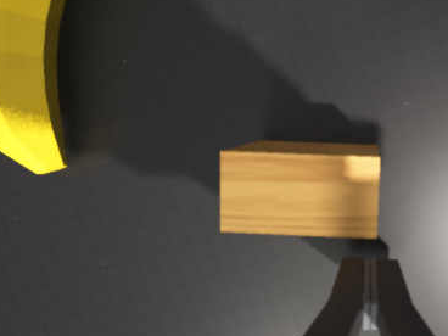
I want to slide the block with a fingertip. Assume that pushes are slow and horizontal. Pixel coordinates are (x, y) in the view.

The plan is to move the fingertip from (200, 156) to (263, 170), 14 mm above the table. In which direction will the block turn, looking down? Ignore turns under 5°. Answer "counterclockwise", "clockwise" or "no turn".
no turn
